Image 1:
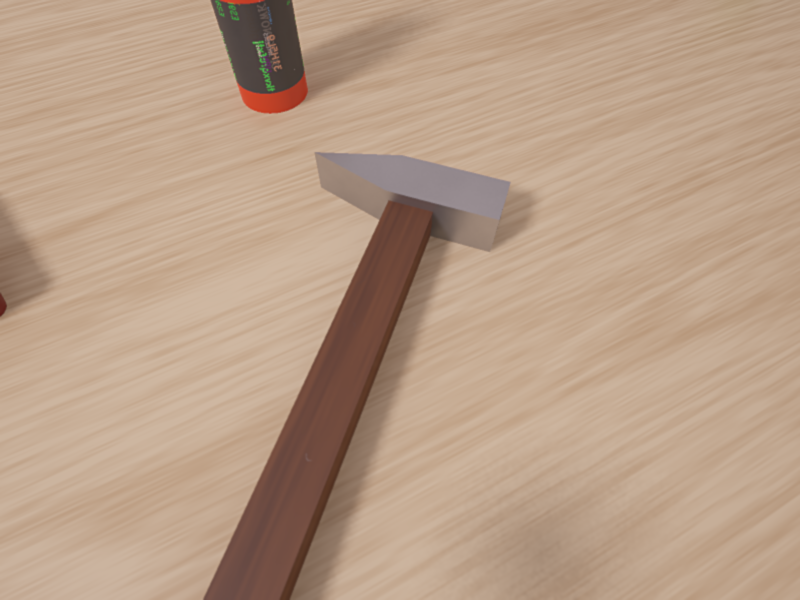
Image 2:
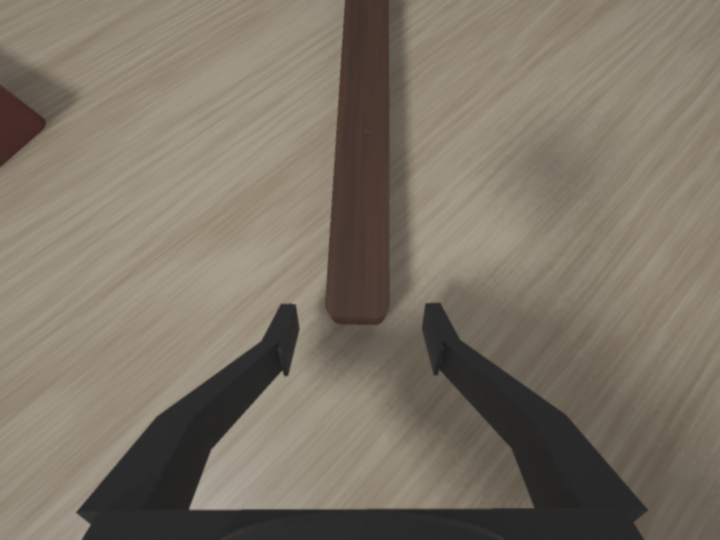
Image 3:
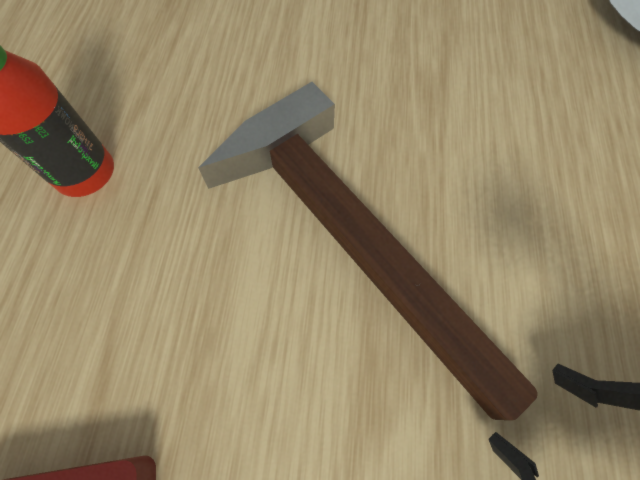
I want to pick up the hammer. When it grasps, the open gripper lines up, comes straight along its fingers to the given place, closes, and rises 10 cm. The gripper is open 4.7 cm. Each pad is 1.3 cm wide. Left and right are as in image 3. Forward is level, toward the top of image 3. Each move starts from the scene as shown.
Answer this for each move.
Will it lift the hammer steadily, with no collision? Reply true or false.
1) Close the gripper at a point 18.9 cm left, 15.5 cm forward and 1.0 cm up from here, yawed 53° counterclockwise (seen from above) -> false
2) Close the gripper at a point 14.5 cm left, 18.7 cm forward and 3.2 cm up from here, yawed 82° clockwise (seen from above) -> false
